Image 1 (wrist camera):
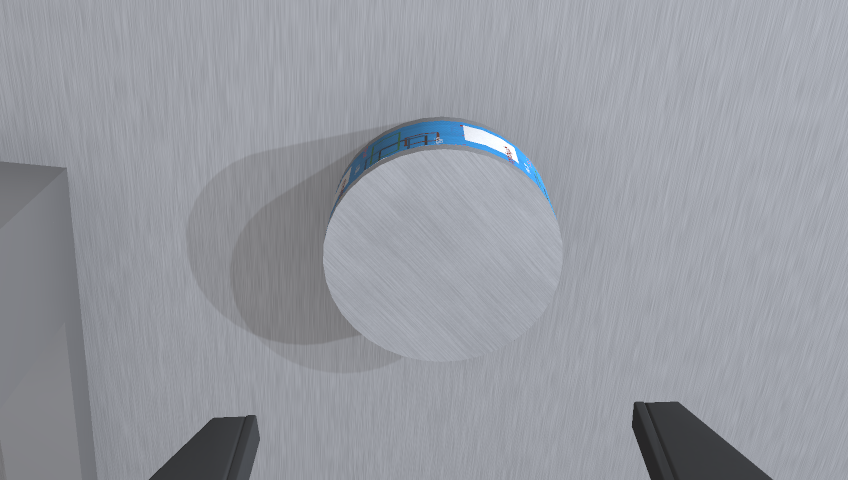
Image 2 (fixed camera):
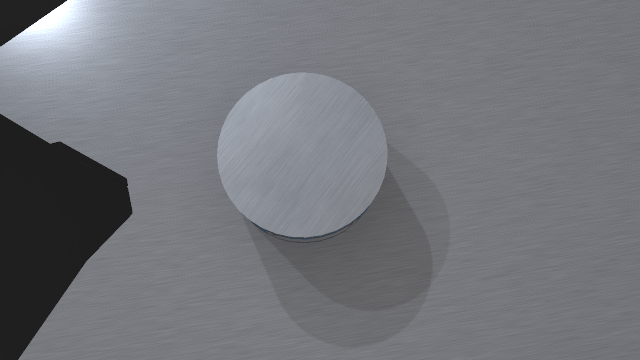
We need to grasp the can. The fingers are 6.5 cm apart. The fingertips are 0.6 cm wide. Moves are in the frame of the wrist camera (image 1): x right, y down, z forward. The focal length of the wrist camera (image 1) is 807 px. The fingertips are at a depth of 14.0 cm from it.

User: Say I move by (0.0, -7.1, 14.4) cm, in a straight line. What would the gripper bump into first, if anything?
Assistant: Nothing

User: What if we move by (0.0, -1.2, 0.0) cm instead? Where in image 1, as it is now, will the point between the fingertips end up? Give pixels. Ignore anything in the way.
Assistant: (444, 348)

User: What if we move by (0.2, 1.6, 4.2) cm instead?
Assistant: (446, 448)

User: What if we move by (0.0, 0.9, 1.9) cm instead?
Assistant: (442, 445)

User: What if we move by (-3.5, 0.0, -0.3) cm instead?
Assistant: (236, 423)

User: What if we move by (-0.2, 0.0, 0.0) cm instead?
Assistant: (435, 419)

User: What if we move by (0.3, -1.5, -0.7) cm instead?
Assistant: (462, 341)

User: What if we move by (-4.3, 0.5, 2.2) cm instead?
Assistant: (228, 421)

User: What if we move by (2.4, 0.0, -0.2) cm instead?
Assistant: (584, 422)
